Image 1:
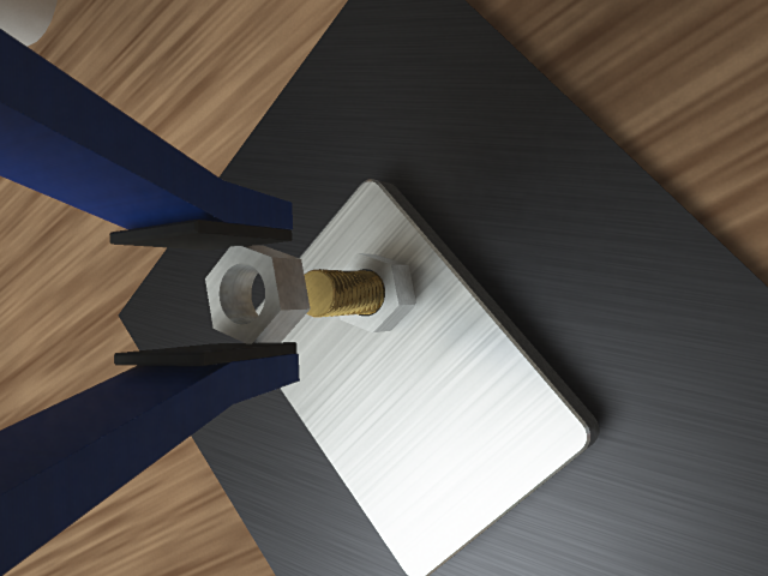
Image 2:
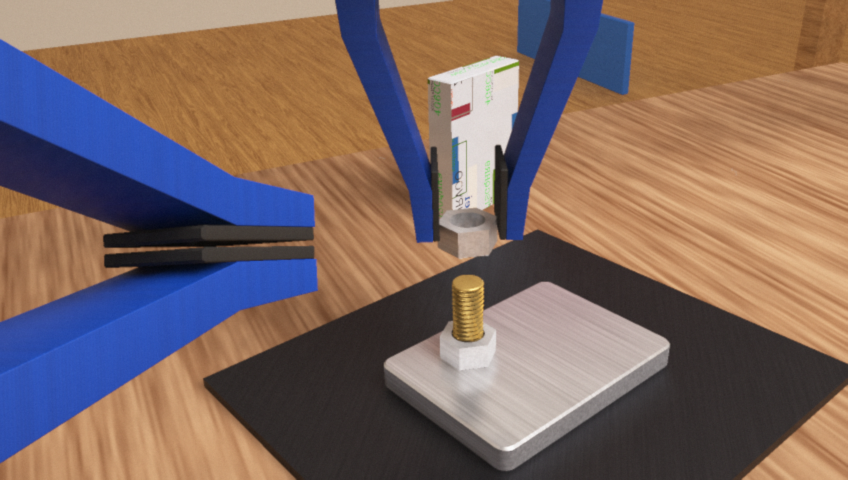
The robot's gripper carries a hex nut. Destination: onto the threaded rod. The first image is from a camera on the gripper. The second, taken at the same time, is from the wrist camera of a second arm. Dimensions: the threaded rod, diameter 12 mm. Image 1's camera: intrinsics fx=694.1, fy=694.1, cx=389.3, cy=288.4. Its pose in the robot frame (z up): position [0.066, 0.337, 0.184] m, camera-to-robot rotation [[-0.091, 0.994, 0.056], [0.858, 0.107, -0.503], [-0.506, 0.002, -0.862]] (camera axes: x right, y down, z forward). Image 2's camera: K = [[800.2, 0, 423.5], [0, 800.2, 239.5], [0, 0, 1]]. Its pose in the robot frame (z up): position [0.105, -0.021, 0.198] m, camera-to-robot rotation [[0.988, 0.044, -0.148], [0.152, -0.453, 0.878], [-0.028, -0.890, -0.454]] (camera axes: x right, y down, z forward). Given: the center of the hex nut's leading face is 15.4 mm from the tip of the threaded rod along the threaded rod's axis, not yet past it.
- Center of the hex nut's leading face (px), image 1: (273, 293)
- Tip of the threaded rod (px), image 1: (314, 293)
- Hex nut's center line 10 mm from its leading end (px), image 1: (242, 293)
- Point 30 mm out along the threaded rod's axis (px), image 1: (227, 294)
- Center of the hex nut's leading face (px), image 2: (467, 245)
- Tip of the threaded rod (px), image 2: (467, 281)
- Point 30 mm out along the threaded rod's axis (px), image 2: (467, 208)
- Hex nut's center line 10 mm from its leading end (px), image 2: (467, 220)
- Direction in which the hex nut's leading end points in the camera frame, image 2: [0.03, 0.89, 0.45]
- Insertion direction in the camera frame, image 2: [0.03, 0.89, 0.45]
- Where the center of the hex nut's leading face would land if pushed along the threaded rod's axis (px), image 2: (467, 281)
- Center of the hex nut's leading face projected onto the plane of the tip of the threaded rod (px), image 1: (314, 293)
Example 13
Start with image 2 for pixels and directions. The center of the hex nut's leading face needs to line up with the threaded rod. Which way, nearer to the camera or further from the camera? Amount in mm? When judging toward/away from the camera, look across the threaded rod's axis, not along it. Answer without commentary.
0 mm
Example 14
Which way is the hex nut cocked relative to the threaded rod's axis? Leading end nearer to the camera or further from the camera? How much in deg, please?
0.0°
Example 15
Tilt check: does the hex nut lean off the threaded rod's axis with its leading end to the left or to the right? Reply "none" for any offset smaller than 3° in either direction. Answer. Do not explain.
none
